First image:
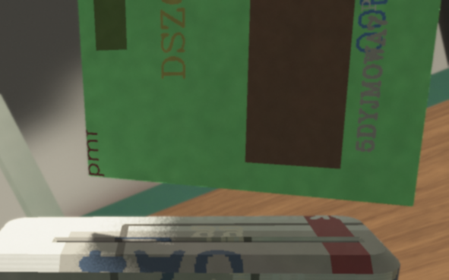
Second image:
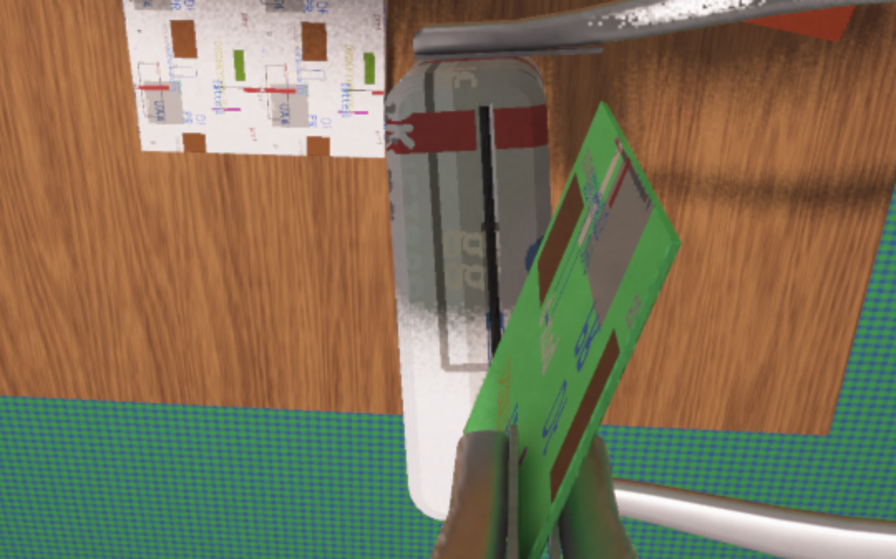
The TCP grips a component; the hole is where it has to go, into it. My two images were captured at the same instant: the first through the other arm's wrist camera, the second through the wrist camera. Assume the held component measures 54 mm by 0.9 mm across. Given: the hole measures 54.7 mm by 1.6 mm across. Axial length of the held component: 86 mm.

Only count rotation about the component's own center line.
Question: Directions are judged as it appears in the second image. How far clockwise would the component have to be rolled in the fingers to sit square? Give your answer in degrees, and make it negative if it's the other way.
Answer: -23

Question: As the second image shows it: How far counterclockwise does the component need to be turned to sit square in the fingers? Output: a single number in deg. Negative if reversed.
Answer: 23

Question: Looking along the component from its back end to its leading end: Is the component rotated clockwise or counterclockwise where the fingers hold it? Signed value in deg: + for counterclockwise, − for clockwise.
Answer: -23

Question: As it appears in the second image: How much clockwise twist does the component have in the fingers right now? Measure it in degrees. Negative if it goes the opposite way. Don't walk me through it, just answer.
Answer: 23
